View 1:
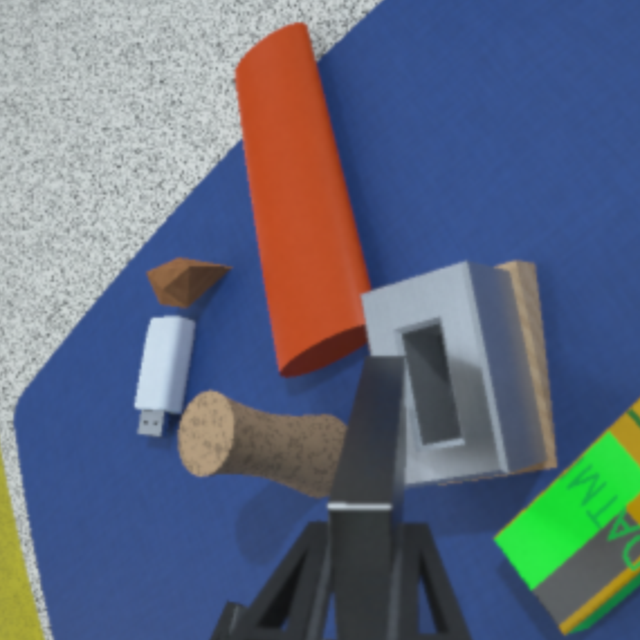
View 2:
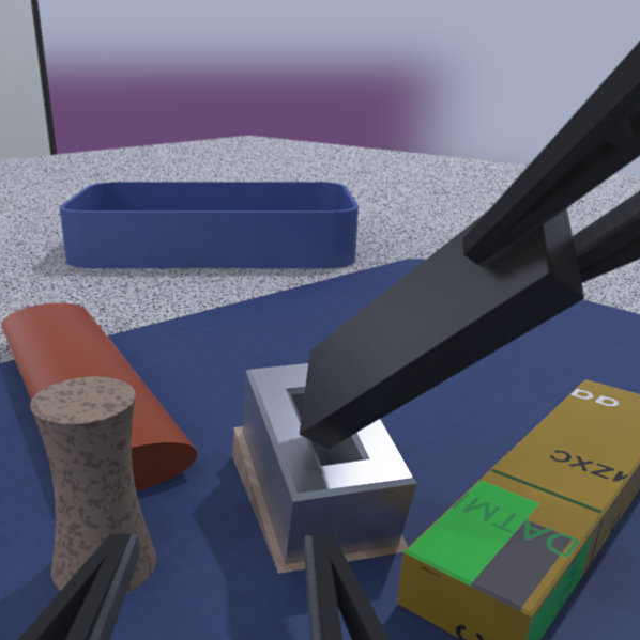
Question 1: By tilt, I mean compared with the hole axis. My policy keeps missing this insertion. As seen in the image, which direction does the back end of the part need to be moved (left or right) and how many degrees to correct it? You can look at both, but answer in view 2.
Left, 32 degrees

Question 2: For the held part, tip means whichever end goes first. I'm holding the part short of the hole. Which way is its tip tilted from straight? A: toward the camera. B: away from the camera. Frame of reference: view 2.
B

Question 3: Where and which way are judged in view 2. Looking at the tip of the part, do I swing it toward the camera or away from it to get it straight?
Toward

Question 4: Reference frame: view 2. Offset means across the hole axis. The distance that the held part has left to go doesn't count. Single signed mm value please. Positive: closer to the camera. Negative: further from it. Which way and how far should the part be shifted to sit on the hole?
-5.1

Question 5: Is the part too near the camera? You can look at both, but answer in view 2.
Yes

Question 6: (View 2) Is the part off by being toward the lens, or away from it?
Toward the lens, 5.1 mm.

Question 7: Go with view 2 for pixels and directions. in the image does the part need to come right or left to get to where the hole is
right

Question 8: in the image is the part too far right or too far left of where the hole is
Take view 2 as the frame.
too far left

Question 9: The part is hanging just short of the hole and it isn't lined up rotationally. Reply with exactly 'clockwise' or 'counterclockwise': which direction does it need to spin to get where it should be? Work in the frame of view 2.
counterclockwise

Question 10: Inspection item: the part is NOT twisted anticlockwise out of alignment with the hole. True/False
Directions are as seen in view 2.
True
